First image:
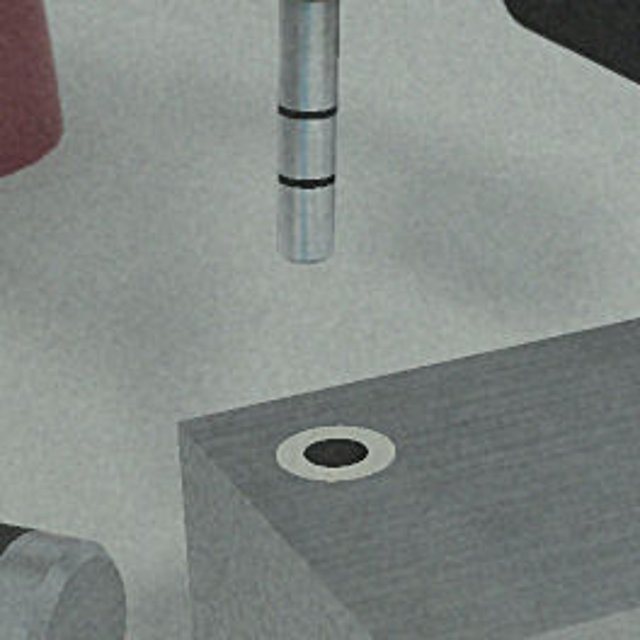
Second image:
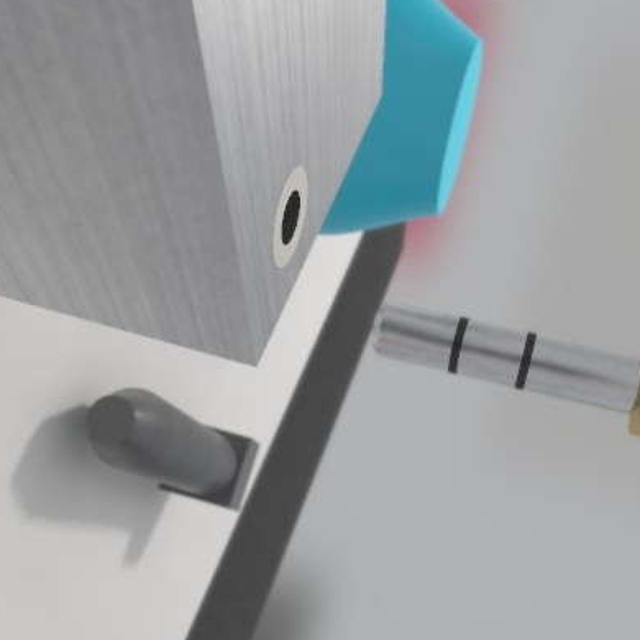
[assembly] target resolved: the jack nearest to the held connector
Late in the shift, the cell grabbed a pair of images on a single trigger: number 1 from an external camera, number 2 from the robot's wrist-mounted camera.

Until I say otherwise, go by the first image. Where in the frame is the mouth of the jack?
(335, 452)

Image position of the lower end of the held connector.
(305, 257)

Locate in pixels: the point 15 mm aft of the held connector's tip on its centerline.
(307, 124)

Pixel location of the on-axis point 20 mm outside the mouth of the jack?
(329, 279)

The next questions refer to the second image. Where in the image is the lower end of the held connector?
(376, 326)

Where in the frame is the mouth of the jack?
(290, 217)

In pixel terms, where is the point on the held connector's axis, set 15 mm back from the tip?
(507, 357)

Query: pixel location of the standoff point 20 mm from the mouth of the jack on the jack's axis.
(441, 258)

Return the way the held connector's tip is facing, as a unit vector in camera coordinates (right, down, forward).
[-0.97, -0.24, 0.09]

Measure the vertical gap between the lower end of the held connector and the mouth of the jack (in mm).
16.0

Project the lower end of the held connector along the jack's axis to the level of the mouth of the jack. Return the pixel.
(240, 289)

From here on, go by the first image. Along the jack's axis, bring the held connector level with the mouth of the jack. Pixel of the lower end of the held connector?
(310, 389)

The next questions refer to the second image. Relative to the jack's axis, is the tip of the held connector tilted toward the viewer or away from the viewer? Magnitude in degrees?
3° away

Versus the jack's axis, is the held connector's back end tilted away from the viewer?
no

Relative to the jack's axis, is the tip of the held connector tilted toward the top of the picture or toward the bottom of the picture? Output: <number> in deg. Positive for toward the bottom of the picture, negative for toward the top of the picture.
2

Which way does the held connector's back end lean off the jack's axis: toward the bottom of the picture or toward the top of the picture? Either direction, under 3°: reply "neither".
neither

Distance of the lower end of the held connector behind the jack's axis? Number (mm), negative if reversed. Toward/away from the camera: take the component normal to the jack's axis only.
-13.2

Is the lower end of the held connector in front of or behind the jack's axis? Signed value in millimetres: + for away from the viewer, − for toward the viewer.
-13.2

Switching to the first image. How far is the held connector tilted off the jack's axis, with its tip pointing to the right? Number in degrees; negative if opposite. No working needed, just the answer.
-3

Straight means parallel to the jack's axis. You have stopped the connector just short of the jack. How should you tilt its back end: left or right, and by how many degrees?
Left, 3°
